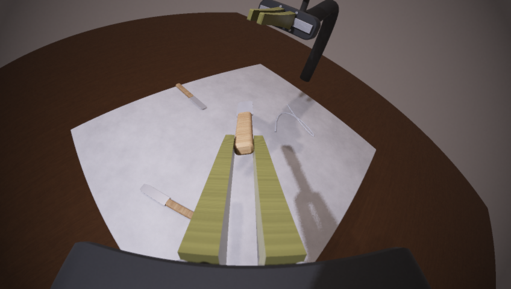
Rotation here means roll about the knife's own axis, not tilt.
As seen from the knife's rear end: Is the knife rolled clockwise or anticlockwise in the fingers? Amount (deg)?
9° anticlockwise
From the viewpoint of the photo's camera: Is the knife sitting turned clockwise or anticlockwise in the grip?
Anticlockwise
